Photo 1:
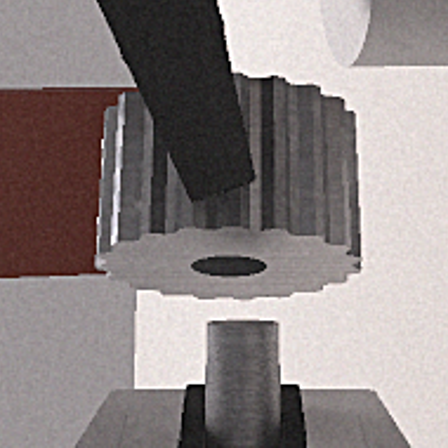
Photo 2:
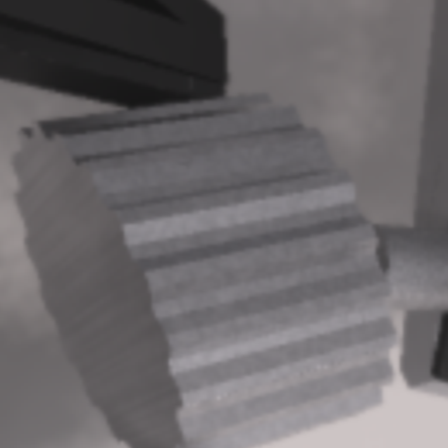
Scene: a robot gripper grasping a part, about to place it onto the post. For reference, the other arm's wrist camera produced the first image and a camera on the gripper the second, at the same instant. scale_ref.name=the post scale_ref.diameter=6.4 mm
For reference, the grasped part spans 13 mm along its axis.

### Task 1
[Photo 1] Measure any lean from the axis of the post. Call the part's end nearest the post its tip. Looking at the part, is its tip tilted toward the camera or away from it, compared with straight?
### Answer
toward

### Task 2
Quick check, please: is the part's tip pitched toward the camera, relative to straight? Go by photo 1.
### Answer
Yes

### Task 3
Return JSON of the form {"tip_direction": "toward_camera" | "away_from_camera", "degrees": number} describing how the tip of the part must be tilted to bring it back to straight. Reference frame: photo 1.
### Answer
{"tip_direction": "away_from_camera", "degrees": 17.8}

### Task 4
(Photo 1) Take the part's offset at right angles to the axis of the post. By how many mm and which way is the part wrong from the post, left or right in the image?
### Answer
1 mm left

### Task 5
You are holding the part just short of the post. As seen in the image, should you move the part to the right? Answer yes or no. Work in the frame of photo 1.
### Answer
Yes
